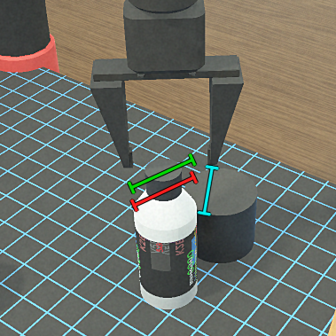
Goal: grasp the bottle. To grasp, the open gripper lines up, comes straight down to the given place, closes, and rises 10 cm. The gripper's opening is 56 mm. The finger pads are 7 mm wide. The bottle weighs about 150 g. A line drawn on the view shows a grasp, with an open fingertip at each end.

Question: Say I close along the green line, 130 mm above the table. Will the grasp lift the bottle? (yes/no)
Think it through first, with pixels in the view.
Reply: Open fingertips: (131, 187) and (192, 159)
Way in: clear.
The fingers overlap it by 3 mm from their tips.
Width at the pads: 27 mm
Once gripped, the pads press on it head-on.
Weight: about 150 g
Center of mass: (166, 241), 1 mm horizontally from the middle of where it's gripped
The pads can hold that.
Answer: yes
